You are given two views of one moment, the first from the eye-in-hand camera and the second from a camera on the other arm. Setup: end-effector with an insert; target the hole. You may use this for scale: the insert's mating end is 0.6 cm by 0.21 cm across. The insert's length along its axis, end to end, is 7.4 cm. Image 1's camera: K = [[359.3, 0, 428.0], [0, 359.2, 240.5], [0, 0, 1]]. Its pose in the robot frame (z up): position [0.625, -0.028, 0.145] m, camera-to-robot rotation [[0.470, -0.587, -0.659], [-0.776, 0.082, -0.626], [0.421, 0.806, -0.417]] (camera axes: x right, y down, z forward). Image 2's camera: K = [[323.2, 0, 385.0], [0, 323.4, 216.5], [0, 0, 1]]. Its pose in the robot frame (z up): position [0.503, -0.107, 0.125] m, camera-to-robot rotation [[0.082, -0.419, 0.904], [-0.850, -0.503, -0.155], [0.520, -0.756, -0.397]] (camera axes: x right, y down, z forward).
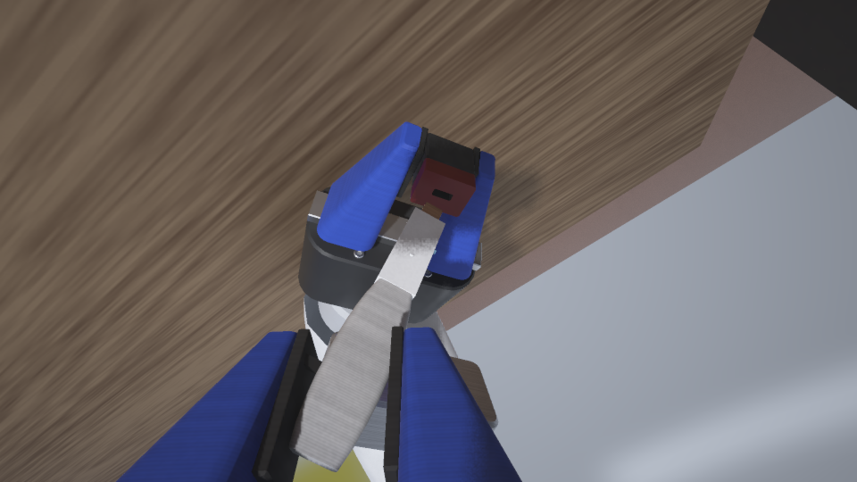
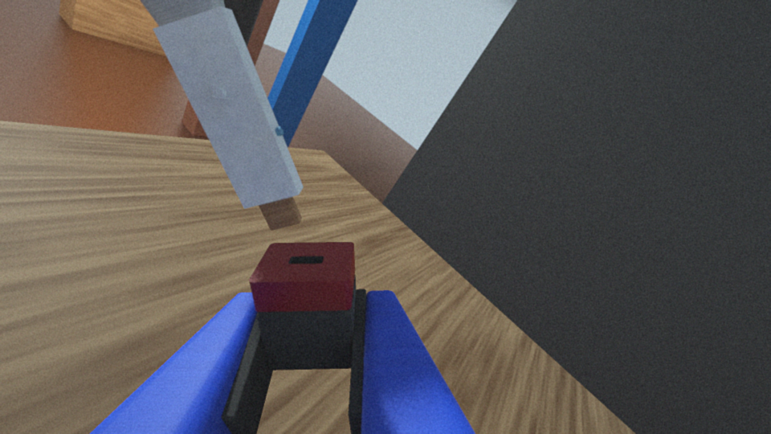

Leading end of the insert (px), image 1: [433, 208]
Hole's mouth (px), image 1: [442, 194]
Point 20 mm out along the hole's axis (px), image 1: [441, 238]
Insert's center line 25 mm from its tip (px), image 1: [407, 262]
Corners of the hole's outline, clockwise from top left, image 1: [434, 188], [453, 195], [449, 201], [431, 194]
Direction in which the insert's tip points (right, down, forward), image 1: [0.29, -0.65, 0.70]
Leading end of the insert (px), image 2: [286, 224]
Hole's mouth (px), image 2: [306, 259]
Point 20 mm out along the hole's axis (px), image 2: [294, 163]
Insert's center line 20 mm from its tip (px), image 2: [239, 120]
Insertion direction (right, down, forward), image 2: [0.00, 0.91, 0.42]
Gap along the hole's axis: 8.0 mm
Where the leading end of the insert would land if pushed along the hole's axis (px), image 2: [291, 260]
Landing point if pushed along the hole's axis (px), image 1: [434, 192]
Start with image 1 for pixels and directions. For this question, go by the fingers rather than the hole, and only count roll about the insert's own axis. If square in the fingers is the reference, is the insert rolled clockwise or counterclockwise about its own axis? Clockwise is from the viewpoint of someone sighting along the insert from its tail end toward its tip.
Clockwise
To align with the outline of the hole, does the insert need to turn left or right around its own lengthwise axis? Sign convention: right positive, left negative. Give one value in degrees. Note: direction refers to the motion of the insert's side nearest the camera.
-1
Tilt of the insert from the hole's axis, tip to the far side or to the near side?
Far side
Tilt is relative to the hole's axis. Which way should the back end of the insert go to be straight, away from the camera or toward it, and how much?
Away from the camera, 4 degrees.
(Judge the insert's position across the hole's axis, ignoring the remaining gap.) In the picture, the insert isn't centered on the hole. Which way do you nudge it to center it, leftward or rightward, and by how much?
Rightward, 2.7 mm
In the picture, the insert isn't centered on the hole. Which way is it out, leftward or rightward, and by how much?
Leftward, 2.7 mm
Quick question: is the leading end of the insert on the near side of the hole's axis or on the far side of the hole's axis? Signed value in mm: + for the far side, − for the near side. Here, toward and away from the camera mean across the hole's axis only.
-1.0
